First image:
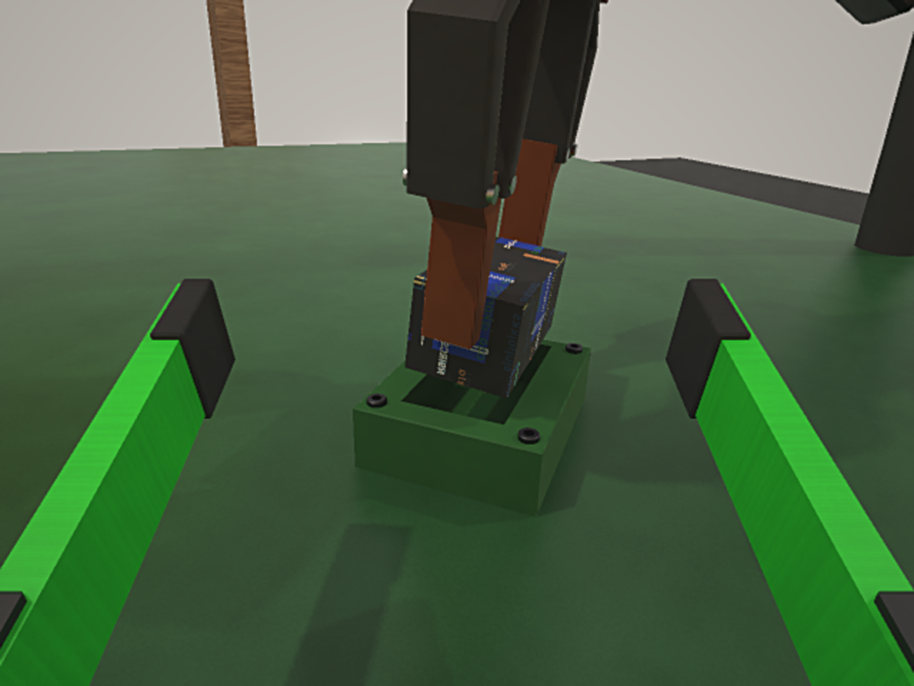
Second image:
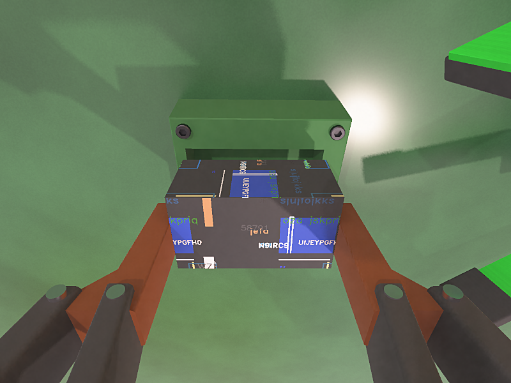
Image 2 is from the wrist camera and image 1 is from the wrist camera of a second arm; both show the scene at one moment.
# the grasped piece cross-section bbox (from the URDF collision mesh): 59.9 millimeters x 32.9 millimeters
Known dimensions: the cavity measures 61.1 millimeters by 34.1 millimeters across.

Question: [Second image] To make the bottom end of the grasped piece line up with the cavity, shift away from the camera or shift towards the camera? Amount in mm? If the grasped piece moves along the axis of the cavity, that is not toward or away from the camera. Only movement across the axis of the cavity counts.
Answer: 0 mm
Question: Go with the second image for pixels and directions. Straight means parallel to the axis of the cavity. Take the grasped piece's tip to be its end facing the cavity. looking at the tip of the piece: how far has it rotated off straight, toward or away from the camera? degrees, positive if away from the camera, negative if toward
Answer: +6°
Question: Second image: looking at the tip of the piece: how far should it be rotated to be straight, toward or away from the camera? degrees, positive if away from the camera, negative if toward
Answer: -6°
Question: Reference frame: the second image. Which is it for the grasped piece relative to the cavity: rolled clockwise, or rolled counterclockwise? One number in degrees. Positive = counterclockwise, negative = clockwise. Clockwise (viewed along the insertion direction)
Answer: +1
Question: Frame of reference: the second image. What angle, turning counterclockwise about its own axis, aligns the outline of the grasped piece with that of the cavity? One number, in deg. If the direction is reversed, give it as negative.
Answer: -1
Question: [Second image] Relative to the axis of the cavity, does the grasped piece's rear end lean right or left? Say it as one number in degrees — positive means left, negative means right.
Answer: +1
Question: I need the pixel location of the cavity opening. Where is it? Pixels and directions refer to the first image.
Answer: (483, 371)
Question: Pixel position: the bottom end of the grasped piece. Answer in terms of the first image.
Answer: (485, 345)
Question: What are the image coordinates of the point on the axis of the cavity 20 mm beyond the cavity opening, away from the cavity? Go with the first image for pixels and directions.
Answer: (486, 317)
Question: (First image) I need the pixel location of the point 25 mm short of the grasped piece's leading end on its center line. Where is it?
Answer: (496, 276)
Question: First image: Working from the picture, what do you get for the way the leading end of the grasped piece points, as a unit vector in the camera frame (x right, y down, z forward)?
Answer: [-0.13, 0.90, 0.42]
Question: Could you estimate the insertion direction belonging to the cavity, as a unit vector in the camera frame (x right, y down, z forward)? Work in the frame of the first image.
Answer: [-0.02, 0.92, 0.40]
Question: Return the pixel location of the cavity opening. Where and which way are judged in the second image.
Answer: (254, 180)
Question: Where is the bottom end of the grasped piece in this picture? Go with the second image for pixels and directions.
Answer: (254, 193)
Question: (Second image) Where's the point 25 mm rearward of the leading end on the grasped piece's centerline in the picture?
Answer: (254, 228)
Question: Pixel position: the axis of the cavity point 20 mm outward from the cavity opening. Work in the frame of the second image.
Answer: (254, 208)
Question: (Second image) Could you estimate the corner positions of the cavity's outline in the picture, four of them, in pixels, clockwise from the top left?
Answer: (185, 148), (324, 149), (313, 208), (193, 207)
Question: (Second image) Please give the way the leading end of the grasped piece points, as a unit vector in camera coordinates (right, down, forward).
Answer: [0.00, -0.52, 0.85]
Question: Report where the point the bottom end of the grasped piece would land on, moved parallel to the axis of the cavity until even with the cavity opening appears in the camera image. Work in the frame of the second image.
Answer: (254, 180)
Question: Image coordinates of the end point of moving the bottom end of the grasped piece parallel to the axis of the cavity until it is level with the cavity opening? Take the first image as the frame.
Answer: (483, 371)
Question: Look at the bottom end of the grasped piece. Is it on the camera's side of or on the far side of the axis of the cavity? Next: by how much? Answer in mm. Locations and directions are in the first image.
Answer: 0 mm
